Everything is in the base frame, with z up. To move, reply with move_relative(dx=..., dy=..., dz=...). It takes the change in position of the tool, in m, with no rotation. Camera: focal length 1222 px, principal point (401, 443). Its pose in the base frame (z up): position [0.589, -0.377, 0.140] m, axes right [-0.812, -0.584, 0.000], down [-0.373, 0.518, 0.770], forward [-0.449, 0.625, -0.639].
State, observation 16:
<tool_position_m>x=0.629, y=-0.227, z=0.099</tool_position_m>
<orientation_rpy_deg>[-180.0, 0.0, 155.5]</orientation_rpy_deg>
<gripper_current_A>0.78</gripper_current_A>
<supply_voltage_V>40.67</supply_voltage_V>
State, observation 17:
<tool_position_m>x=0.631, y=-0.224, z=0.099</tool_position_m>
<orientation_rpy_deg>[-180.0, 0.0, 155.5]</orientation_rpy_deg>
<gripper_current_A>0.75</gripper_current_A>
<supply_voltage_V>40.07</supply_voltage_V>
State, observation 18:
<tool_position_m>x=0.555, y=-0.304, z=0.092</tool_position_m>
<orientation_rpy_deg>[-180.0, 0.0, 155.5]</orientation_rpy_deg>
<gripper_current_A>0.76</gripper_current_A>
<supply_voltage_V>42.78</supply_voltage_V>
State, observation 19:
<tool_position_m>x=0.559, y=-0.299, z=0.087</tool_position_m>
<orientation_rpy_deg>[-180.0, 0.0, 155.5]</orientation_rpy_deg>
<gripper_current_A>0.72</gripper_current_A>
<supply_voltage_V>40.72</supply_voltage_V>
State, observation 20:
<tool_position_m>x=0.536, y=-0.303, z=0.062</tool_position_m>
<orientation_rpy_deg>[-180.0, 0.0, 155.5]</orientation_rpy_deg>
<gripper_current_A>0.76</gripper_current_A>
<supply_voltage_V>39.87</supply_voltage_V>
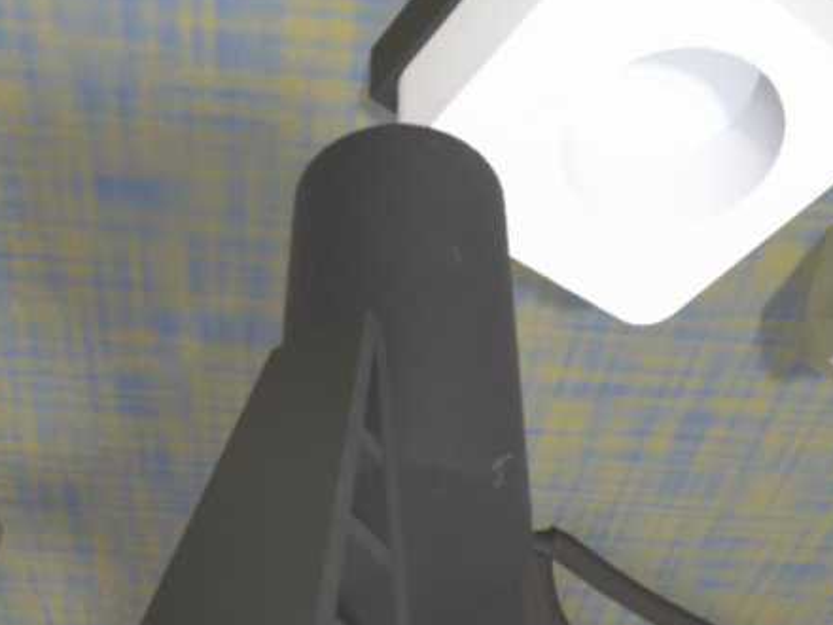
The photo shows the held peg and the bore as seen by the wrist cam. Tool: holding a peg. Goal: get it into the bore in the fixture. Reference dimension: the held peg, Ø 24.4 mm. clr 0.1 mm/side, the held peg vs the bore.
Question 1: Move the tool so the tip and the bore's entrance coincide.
move_relative(dx=-0.020, dy=-0.024, dz=-0.002)
